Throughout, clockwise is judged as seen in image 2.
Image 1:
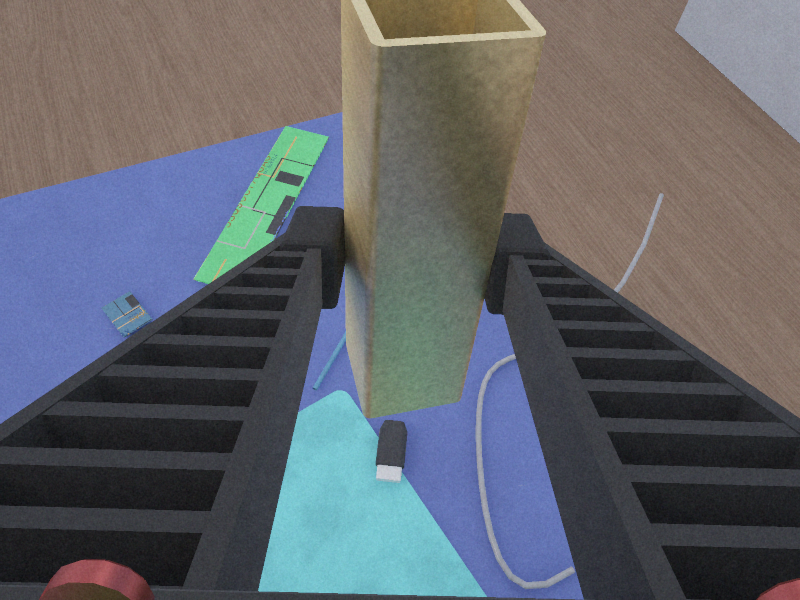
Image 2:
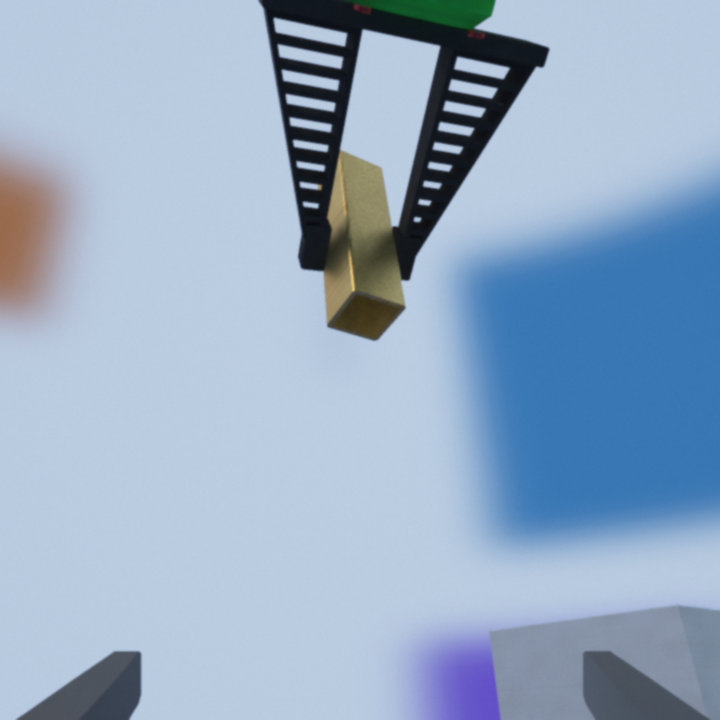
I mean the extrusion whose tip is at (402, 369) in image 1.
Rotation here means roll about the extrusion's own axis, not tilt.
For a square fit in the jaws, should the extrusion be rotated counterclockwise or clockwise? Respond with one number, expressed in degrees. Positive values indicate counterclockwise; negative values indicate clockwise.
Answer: 15
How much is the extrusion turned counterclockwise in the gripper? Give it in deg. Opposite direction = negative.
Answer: -15
